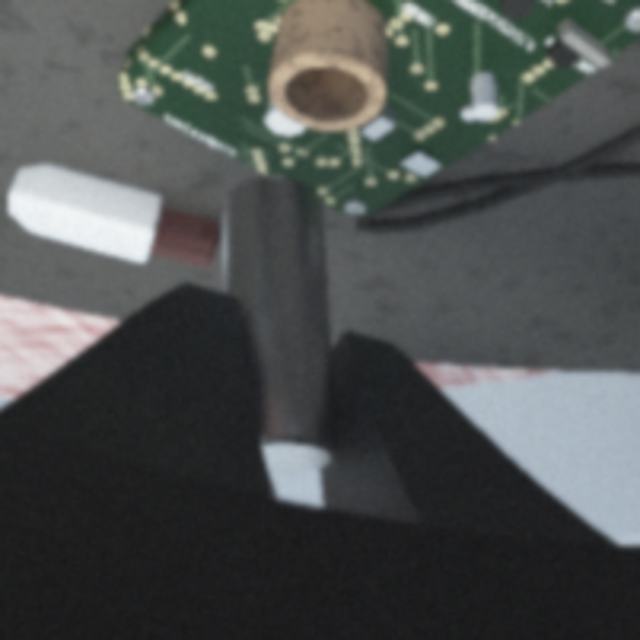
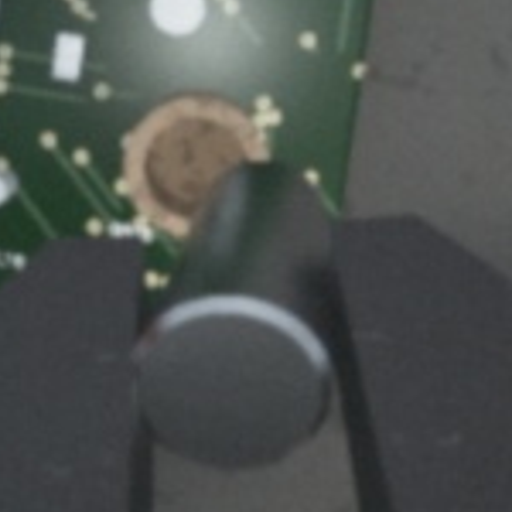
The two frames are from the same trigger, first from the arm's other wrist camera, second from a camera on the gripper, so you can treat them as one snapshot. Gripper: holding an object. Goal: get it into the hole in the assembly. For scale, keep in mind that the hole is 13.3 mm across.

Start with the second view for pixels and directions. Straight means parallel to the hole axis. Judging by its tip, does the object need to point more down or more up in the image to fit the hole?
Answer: down
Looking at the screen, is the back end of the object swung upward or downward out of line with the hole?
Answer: downward
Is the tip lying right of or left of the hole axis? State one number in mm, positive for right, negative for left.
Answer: 6.9
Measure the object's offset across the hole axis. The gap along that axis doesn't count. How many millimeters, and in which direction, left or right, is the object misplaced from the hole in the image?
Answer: 6.9 mm, right
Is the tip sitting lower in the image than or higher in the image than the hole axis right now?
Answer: Lower
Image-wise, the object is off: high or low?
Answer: Low
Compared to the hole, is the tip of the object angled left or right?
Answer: Right.
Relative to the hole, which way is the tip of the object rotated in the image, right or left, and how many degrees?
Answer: Right, 7 degrees
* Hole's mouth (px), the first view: (326,95)
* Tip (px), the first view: (272,201)
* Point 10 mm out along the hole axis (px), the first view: (320,146)
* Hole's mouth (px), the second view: (196,169)
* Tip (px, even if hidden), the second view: (262,219)
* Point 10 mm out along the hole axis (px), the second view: (195,182)
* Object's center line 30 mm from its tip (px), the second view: (237,351)
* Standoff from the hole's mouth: 23.4 mm
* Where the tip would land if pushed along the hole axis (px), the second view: (251,181)
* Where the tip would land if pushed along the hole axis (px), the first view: (292,72)
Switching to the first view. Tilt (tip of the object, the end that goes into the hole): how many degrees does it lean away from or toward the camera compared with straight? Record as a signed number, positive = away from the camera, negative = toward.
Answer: 3°
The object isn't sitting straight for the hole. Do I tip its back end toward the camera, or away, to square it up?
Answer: Away
